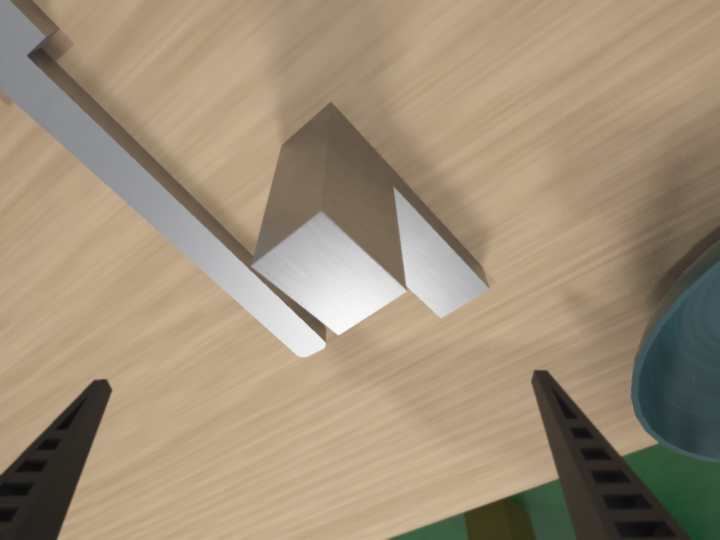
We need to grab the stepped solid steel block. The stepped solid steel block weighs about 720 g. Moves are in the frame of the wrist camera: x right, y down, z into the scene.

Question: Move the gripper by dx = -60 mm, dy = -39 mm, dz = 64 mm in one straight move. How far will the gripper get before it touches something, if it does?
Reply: About 57 mm

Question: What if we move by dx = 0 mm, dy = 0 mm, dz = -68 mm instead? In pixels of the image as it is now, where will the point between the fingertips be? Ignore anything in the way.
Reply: (272, 516)

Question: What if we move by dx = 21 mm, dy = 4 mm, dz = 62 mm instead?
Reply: (393, 355)

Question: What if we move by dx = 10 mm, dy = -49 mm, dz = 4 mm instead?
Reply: (361, 181)

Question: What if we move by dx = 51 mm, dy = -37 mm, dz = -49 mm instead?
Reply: (647, 197)

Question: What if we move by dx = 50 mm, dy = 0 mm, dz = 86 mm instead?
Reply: (459, 335)

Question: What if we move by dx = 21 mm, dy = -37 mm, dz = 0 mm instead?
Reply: (406, 228)

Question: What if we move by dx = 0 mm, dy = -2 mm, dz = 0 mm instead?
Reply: (321, 372)

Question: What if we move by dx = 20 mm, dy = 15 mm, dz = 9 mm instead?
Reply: (399, 429)
